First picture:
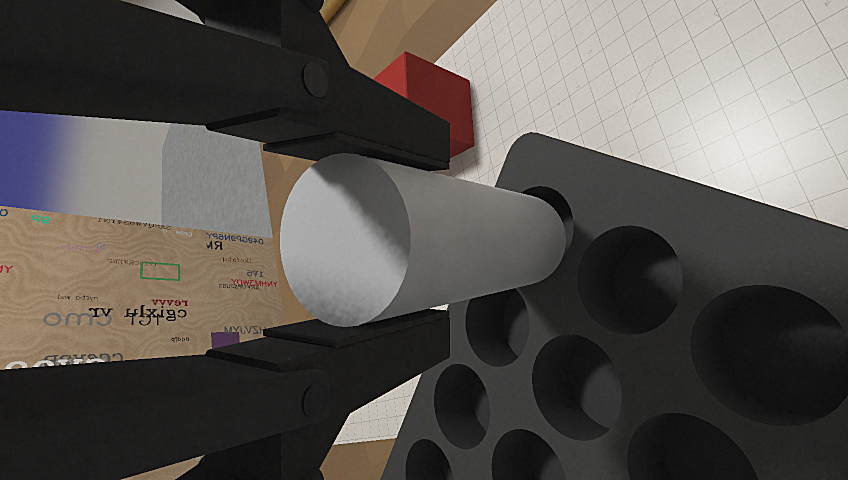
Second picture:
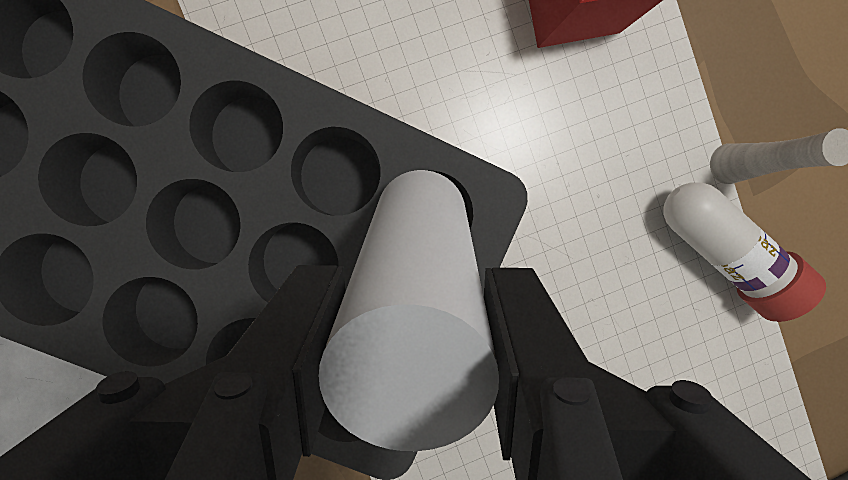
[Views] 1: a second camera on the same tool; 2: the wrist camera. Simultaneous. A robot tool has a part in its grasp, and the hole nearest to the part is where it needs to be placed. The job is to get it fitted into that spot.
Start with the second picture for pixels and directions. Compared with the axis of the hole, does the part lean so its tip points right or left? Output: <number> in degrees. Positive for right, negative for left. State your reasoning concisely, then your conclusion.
Tip at [421, 213]
50 mm back along its center line: [416, 277]
If it were straight, that would be at [440, 211]
The difference has a component of 22.4 px left
At about 4.05 px/mm, that's 22.4 / 4.05 = 5.5 mm
Its tail end leans asin(5.5 / 50) = 6° that way, so its tip points right
=> 6

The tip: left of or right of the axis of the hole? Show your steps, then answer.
Tip at [421, 213], hole at [430, 214]
Gap along the axis ≈ 6.5 mm
Pushed straight in, it lands at [419, 213]
Its miss has a component of 11.0 px left
Scale that way ≈ 2.74 px/mm
Offset = 11.0 / 2.74 = 4.0 mm
=> Left

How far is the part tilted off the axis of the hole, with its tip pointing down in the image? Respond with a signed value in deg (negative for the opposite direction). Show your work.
Tip at [421, 213]
50 mm back along its center line: [416, 277]
If it were straight, that would be at [440, 211]
The difference has a component of 66.7 px down in the image
At about 4.07 px/mm, that's 66.7 / 4.07 = 16.4 mm
Its tail end leans asin(16.4 / 50) = 19° that way, so its tip points up in the image
=> -19
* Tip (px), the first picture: [520, 239]
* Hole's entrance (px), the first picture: [534, 230]
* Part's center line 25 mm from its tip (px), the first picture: [490, 239]
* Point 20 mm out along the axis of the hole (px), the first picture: [494, 222]
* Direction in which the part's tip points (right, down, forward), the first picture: [0.53, 0.00, 0.85]
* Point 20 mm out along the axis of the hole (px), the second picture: [437, 213]
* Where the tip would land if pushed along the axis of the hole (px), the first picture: [532, 242]

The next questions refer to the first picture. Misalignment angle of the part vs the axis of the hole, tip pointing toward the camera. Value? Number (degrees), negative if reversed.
-20

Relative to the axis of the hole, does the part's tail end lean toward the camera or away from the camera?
Toward
